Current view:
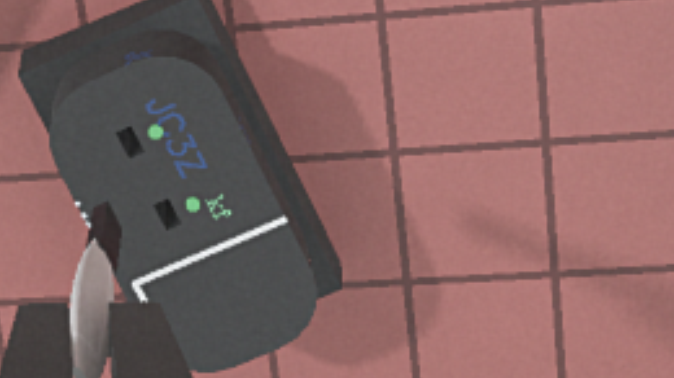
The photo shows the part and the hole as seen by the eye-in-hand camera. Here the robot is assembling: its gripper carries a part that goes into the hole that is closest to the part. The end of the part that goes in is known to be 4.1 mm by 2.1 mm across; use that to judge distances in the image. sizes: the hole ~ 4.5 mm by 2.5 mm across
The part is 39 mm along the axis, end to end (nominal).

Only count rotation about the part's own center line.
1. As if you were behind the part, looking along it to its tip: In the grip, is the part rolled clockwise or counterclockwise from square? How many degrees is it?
25.9 deg counterclockwise
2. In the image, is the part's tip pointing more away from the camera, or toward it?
away
